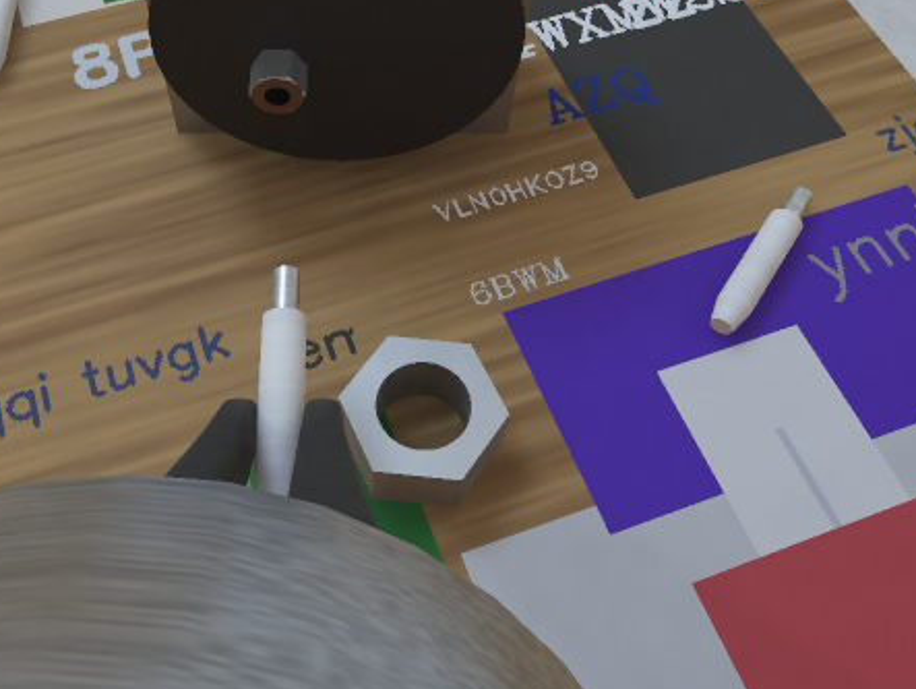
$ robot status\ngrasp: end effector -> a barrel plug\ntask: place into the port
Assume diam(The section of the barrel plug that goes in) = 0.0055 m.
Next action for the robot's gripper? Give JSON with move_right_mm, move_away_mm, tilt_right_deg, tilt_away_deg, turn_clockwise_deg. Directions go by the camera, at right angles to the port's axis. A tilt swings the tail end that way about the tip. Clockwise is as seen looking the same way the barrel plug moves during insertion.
{"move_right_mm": -3.9, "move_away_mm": 6.2, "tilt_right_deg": 0, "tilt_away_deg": 0, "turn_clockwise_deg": 0}
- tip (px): x=286, y=269
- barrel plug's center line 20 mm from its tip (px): x=282, y=360
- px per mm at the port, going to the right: 4.4
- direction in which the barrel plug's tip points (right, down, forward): [-0.01, -0.85, 0.53]
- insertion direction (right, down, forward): [0.00, -0.85, 0.53]
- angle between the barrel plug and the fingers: 47°
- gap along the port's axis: 50.4 mm
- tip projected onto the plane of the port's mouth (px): x=295, y=79
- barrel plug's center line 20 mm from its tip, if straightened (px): x=282, y=359
